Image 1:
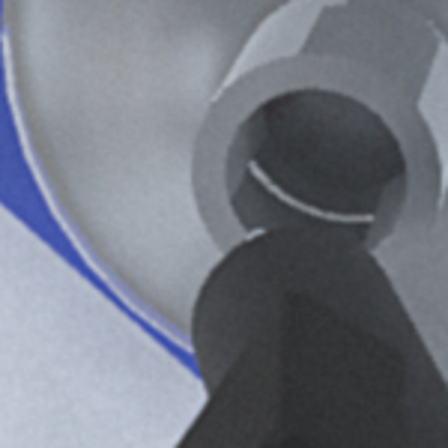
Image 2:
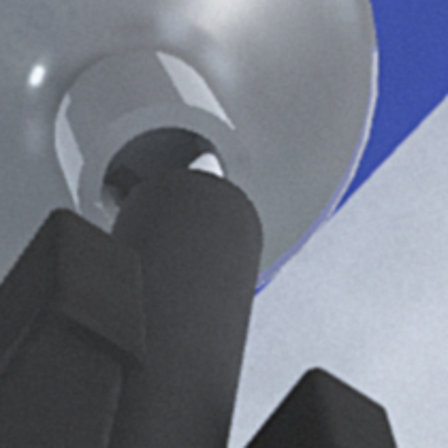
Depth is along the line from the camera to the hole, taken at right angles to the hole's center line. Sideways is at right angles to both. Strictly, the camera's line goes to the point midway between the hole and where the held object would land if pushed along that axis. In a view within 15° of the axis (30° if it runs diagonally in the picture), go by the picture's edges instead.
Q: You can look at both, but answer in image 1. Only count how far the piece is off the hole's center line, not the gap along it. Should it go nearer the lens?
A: Yes

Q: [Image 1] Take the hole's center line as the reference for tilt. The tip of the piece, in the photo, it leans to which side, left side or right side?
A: left

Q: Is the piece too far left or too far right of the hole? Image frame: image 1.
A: left

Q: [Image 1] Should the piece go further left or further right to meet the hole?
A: right

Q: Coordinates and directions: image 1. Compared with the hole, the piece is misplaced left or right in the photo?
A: Left

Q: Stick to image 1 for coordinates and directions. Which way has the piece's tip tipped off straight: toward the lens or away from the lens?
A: Away from the lens, by 9°.

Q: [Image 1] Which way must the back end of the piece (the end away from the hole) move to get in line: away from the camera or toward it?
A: Away from the camera
